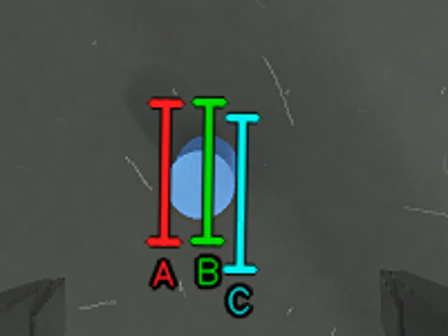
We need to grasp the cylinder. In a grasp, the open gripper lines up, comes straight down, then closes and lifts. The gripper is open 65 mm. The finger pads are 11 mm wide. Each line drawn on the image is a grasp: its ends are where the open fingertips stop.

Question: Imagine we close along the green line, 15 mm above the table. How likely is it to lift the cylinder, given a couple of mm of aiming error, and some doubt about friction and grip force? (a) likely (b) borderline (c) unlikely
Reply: a
